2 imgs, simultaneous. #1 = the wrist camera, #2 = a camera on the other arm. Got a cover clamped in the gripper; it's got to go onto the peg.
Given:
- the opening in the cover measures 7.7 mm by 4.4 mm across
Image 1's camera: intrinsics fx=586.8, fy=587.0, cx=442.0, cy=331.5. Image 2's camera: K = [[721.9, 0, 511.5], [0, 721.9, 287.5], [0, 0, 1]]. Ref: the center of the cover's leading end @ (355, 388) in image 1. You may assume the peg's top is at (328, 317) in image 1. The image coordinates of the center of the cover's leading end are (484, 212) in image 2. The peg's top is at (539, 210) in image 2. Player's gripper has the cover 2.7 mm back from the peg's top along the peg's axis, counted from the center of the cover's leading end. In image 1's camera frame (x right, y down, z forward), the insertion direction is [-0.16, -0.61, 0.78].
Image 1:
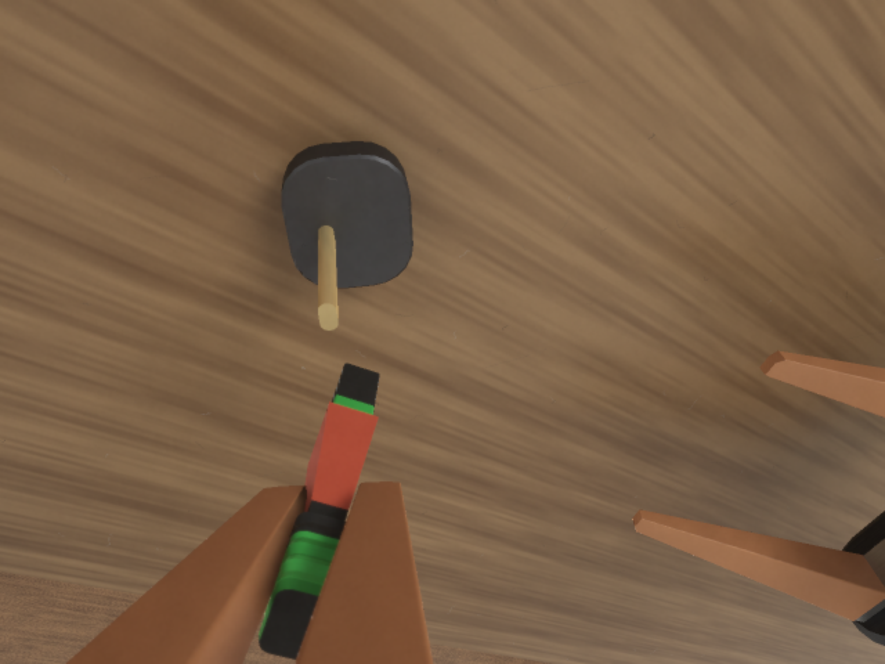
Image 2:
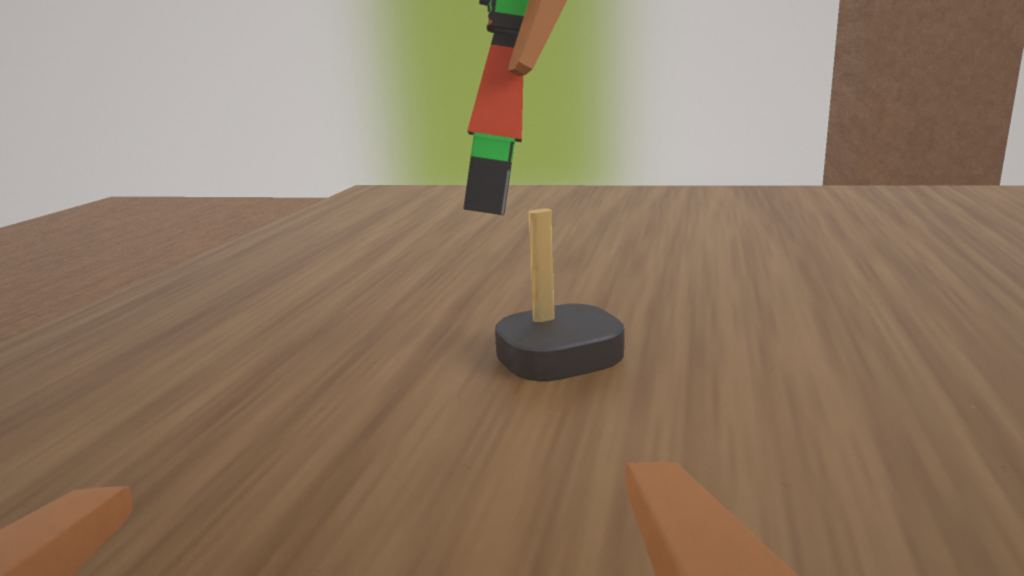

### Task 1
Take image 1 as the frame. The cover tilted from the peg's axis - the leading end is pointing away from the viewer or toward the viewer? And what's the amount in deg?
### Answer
15° away
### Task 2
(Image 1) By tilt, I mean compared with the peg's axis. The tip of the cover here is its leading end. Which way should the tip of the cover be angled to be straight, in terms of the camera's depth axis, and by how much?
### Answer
Toward the camera, 15°
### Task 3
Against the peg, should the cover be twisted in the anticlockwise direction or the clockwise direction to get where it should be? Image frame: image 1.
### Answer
anticlockwise
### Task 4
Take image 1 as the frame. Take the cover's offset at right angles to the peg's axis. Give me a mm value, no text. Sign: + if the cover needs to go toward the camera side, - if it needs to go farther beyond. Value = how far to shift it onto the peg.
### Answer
19
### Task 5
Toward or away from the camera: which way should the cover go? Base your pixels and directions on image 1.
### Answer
Toward the camera
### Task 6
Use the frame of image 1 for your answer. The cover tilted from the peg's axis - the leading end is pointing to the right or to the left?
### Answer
right
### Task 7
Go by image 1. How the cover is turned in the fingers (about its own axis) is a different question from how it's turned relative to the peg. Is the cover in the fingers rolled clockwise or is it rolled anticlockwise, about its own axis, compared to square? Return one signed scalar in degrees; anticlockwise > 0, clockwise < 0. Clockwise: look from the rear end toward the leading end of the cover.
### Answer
-23
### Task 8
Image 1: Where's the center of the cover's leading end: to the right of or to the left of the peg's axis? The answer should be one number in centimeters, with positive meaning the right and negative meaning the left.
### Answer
0.5
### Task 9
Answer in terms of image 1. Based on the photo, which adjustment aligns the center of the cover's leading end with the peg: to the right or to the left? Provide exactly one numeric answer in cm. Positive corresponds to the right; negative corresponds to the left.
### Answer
-0.5
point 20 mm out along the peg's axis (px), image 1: (329, 379)
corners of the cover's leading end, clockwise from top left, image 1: (345, 361), (380, 373), (365, 414), (330, 404)
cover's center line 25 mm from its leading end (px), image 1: (340, 450)
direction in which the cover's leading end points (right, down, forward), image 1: [-0.02, -0.39, 0.92]
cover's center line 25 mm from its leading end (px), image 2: (496, 125)
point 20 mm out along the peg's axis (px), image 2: (537, 144)
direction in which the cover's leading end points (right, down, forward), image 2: [-0.15, 0.98, 0.11]
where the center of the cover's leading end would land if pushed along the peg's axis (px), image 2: (484, 221)
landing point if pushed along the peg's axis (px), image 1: (354, 380)
